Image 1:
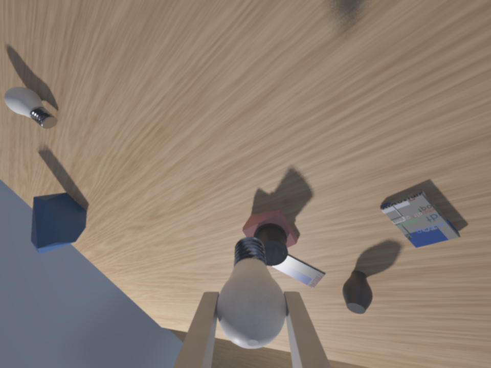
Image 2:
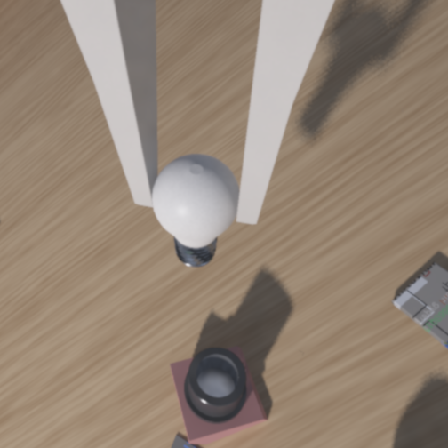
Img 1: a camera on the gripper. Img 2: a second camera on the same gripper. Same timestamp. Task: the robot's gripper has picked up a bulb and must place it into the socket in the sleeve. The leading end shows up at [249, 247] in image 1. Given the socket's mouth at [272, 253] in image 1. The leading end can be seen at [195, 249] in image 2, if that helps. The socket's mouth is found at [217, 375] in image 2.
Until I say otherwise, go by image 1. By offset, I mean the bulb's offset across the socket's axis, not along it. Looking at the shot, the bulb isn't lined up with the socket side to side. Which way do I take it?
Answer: Right
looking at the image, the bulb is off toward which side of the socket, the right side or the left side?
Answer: the left side
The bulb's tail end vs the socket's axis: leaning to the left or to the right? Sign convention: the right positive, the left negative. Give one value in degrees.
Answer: 0
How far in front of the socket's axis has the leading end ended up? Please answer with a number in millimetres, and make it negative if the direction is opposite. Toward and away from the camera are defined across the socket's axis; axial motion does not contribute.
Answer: 36.2
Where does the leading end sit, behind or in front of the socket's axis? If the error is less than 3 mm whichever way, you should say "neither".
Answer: In front
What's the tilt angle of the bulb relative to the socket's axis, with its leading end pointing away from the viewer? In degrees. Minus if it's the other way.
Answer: -6
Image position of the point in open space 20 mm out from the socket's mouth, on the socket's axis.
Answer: [275, 272]
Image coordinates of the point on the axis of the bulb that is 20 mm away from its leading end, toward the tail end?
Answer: [250, 276]
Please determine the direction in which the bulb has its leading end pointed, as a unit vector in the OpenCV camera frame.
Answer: [-0.02, -0.46, 0.89]
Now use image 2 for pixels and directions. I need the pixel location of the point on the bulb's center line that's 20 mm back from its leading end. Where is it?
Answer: [195, 223]
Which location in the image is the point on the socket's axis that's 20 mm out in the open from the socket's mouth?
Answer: [220, 358]
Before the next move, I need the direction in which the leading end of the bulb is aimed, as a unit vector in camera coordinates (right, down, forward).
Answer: [0.05, 0.55, 0.84]
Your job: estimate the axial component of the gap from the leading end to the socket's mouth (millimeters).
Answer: 37.8
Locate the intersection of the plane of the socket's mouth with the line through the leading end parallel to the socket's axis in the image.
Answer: [194, 294]
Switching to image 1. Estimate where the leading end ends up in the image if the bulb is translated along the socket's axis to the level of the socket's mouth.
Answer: [249, 214]
